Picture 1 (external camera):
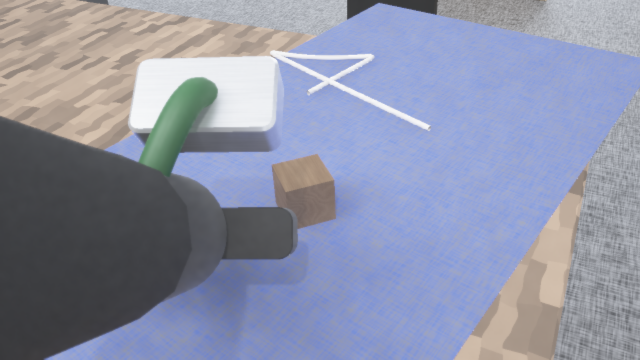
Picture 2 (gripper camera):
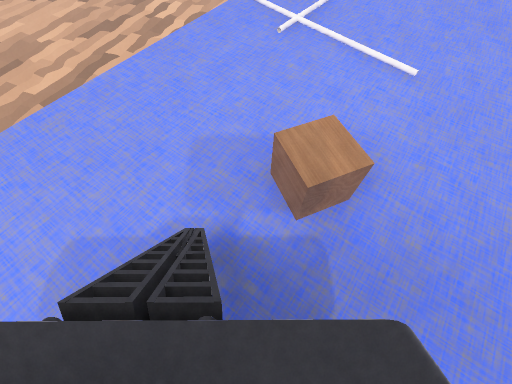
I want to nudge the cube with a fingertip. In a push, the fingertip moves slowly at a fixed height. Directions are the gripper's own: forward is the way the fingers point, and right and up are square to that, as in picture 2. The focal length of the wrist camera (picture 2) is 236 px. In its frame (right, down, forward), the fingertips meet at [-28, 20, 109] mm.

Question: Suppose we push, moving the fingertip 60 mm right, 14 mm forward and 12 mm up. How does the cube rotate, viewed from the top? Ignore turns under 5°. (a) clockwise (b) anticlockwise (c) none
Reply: b

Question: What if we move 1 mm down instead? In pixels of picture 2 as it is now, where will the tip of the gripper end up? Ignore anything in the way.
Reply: [195, 237]

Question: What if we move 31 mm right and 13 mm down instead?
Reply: [262, 258]

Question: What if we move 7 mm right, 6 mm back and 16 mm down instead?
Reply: [209, 271]

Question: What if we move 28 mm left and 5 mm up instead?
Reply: [132, 226]

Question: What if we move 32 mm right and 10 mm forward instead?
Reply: [263, 225]
